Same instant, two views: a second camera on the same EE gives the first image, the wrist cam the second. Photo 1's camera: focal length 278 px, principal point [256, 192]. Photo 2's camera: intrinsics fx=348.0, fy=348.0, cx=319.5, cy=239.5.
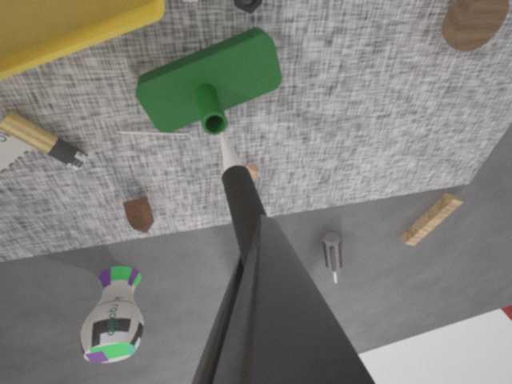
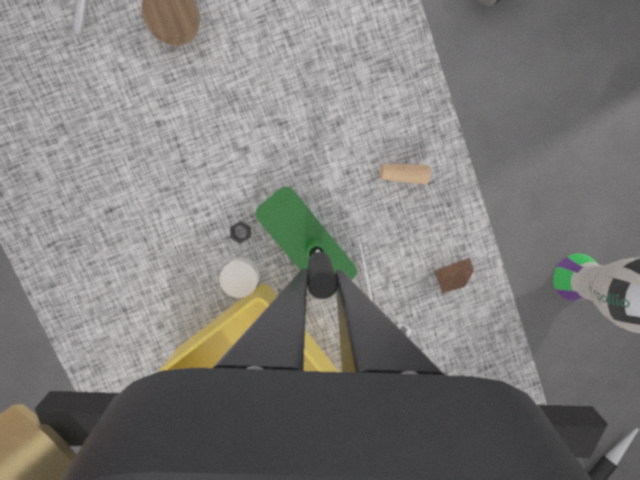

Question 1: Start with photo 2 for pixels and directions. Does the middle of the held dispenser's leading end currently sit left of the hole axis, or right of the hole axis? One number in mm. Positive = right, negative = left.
0

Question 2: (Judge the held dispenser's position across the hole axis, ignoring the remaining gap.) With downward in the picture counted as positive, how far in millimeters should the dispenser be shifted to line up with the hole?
+3 mm

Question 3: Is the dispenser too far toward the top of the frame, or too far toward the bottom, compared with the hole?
Too far toward the top

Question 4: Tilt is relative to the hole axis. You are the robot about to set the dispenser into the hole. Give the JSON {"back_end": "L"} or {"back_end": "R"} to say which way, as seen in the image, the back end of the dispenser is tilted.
{"back_end": "L"}

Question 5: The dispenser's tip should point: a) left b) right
a

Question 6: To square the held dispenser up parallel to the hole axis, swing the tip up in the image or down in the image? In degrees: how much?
Down, 1 degree

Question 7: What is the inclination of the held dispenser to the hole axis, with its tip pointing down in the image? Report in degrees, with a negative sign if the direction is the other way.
-1
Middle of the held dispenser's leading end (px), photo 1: [222, 133]
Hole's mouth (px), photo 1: [214, 124]
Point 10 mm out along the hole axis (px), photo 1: [217, 133]
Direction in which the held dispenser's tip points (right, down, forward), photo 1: [-0.24, -0.62, 0.75]
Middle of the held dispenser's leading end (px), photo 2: [317, 251]
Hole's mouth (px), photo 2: [316, 253]
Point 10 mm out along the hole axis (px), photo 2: [317, 256]
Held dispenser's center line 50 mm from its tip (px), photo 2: [319, 266]
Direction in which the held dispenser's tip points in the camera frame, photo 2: [-0.03, -0.12, 0.99]
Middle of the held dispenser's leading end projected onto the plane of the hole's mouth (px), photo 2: [317, 249]
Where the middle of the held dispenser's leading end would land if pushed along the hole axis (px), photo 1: [219, 125]

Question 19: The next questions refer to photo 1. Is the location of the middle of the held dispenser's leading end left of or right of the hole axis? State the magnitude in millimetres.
Right, 2 mm
